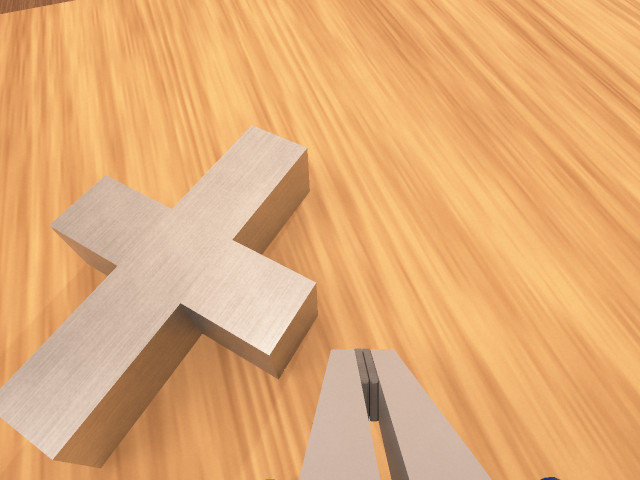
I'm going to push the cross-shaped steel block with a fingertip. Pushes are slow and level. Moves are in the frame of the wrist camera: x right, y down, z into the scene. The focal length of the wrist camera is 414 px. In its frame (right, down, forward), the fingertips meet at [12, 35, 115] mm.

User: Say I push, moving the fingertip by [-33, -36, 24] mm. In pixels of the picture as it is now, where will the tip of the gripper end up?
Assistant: [256, 236]

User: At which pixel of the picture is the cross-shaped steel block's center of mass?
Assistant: [187, 271]

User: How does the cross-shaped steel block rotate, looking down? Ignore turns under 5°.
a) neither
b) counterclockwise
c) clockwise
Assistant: b
